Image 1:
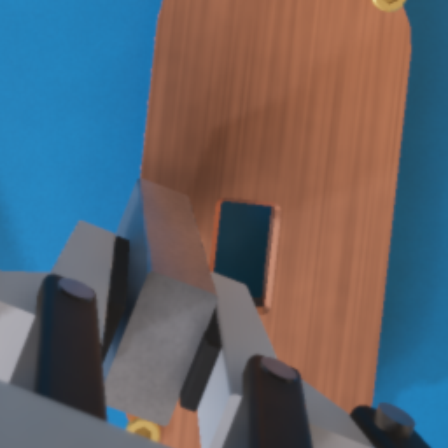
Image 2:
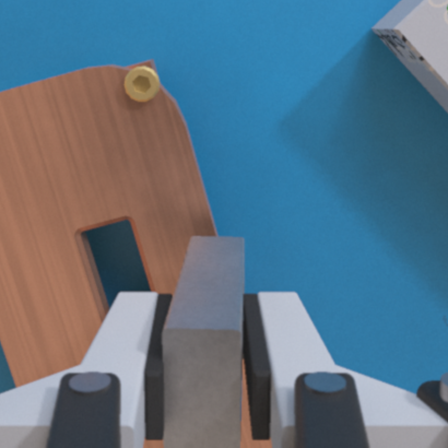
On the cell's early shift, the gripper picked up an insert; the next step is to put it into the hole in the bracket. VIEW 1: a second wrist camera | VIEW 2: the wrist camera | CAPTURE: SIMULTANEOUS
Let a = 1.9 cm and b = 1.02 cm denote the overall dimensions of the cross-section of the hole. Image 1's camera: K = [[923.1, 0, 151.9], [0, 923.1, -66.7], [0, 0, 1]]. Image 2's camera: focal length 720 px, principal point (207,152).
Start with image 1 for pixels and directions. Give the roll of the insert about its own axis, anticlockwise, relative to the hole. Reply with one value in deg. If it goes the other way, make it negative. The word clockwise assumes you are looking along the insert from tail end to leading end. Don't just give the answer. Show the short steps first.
Across its leading end, its midline runs from (118,226) to (170,246)
Matched to the hole, that would run from (116,233) to (172,238)
So it's rolled about 15° clockwise
Answer: -15
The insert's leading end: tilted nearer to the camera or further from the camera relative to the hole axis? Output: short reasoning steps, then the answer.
If it were straight, the insert would be seen about 18° from end-on
It's seen about 20° from end-on
Its tail end leans 20 - 18 = 2° further from the camera, so its leading end points nearer to the camera
Answer: nearer
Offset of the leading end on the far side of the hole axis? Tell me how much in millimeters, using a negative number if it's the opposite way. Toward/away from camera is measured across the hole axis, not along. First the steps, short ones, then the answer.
Image 1: leading end at (144,236), hole at (243,256)
Image 2: leading end at (217,285), hole at (117,271)
Let g be the gap along the axis, d the offset away from image 1's camera, and s the offset to the right in image 1
s ≈ -17.1 mm
In image 1 it looks -7.5 mm out along the axis: 0.34 g + 0.93 d + 0.13 s = -7.5
In image 2 it looks -3.6 mm out along the axis: 0.35 g - 0.61 d + 0.71 s = -3.6
Solving: g = 8.9 mm, d = -8.9 mm
Answer: -8.9
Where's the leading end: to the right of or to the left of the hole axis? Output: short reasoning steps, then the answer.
Leading end at (144,236), hole at (243,256)
Gap along the axis ≈ 8.9 mm
Pushed straight in, it lands at (145,220)
Its miss has a component of 92.6 px to the left
Scale that way ≈ 5.41 px/mm
Offset = 92.6 / 5.41 = 17.1 mm
Answer: left
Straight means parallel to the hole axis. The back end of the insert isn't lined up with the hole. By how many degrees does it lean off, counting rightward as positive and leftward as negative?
+3°
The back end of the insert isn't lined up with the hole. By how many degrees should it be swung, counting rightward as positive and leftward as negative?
-3°
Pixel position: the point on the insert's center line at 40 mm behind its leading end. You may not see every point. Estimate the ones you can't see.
(157,345)
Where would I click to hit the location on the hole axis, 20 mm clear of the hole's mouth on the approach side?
(255,299)
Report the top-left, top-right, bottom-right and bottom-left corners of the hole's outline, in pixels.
(221,202), (276,208), (265,310), (210,304)
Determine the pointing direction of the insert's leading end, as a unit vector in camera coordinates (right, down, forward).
[-0.05, -0.03, 1.00]
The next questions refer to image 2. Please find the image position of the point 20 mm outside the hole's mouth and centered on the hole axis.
(102,312)
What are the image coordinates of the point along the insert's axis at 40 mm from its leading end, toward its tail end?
(202,394)
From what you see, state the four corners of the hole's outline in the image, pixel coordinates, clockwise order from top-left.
(78,233), (128,220), (156,309), (106,322)
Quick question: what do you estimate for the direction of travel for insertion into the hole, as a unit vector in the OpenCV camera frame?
[0.00, -0.18, 0.98]
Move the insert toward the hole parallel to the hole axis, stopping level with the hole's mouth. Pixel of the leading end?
(216,269)
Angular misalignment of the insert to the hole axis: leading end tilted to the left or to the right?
right
